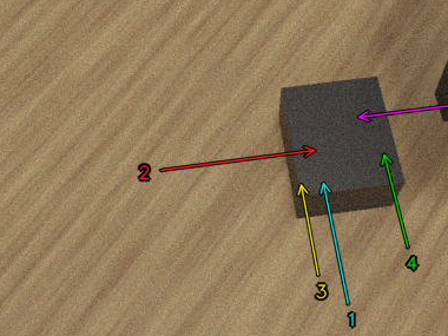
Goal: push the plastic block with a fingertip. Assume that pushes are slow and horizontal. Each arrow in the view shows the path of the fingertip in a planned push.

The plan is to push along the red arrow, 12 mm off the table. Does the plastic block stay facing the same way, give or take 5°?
Yes.
